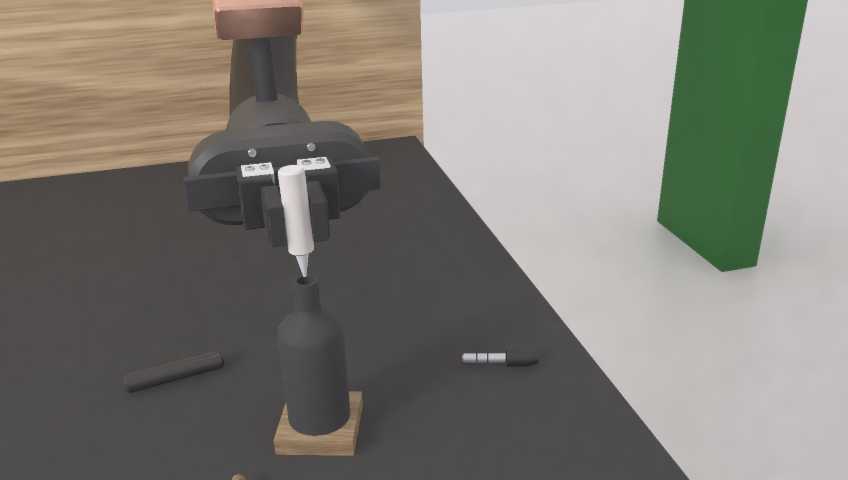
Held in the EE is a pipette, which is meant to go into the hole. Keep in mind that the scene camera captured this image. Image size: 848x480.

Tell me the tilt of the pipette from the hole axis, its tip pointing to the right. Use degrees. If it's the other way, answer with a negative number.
1
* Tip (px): (304, 276)
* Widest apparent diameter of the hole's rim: 17 px
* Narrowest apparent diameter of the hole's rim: 8 px
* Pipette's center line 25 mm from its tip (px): (299, 235)
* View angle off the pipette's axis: 63°
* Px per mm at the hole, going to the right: 1.8
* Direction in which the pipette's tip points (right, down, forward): [0.05, 0.90, 0.43]
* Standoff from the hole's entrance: 4.2 mm
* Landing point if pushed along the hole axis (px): (305, 283)
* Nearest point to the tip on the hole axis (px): (304, 273)
